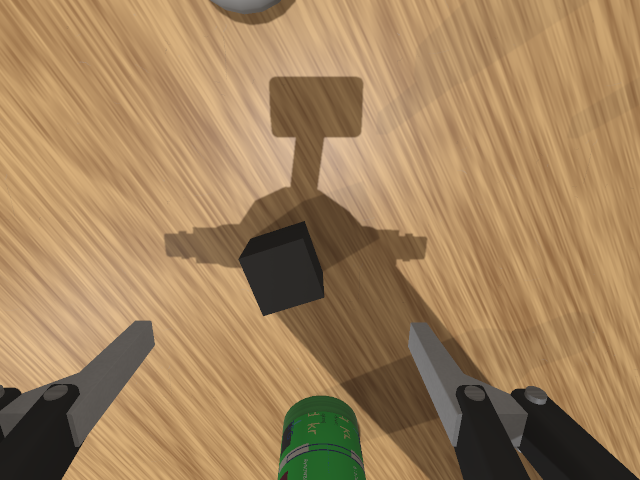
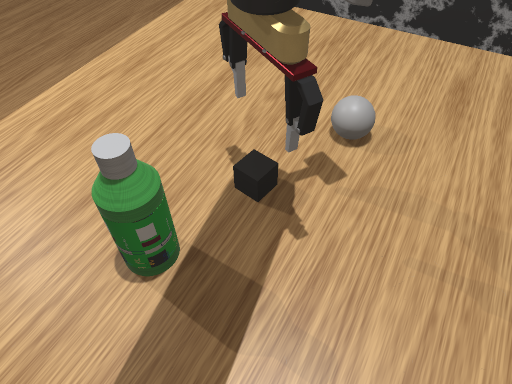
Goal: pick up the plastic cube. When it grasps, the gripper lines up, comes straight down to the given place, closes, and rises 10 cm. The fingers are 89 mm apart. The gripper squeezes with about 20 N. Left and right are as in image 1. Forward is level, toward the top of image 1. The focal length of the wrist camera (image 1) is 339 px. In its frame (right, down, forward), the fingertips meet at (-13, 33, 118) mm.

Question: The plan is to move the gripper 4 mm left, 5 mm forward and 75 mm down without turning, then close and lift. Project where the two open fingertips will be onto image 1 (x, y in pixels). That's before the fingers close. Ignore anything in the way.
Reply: (205, 248) and (366, 250)

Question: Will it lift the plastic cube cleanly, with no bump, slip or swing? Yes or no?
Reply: Yes

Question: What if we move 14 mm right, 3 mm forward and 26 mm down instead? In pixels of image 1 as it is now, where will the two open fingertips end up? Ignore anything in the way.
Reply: (213, 293) and (425, 294)

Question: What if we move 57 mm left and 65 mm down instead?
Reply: (99, 264) and (269, 266)

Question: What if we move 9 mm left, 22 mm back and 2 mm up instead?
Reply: (135, 390) and (382, 391)

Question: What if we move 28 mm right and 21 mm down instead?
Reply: (247, 303) and (464, 305)

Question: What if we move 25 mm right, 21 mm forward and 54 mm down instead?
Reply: (250, 231) and (434, 233)

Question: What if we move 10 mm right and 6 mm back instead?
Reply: (183, 347) and (434, 349)

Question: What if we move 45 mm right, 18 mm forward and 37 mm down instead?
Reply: (289, 248) and (491, 251)

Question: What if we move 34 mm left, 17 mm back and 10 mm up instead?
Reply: (43, 394) and (311, 395)
